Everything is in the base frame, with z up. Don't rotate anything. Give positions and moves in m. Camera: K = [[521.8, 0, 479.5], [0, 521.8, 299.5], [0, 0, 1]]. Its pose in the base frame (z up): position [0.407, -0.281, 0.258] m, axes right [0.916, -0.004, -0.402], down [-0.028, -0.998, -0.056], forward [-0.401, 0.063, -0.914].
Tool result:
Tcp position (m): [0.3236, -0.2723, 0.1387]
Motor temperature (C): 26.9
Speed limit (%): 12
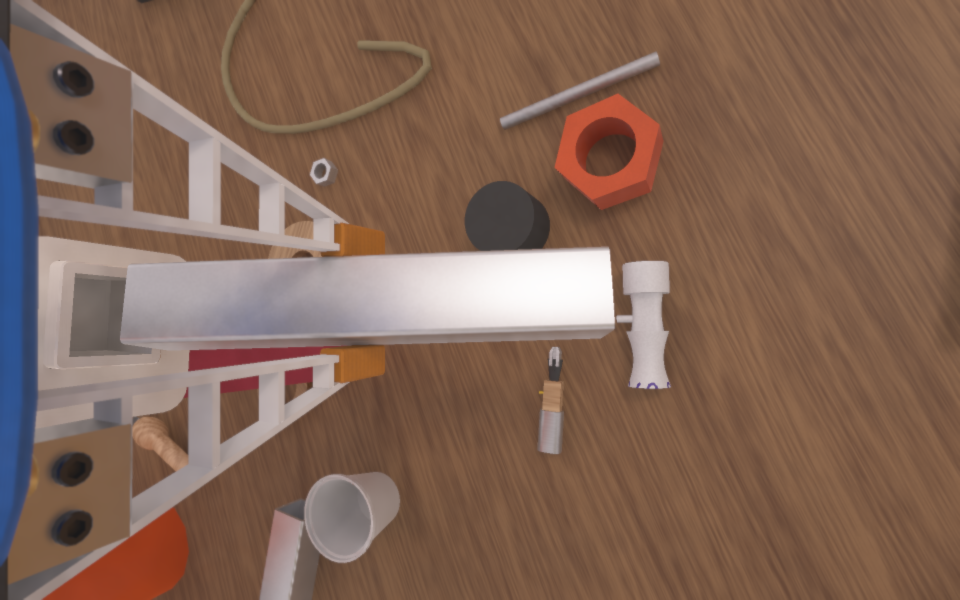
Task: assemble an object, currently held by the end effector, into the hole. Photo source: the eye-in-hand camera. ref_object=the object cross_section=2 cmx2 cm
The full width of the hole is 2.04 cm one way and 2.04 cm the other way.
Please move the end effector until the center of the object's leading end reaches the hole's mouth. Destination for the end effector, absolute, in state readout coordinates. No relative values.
[0.3151, -0.2740, 0.1424]
